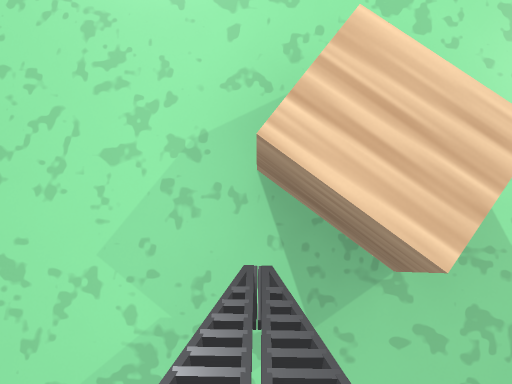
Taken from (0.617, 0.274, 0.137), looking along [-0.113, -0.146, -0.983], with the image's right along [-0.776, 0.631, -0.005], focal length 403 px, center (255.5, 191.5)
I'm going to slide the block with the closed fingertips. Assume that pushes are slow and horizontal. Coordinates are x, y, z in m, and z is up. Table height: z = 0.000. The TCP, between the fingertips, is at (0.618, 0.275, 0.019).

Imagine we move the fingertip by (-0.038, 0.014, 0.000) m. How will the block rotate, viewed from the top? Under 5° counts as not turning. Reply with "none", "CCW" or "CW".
CCW

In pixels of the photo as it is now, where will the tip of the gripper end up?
(390, 224)

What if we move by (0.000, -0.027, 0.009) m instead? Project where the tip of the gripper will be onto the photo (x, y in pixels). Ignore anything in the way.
(195, 192)
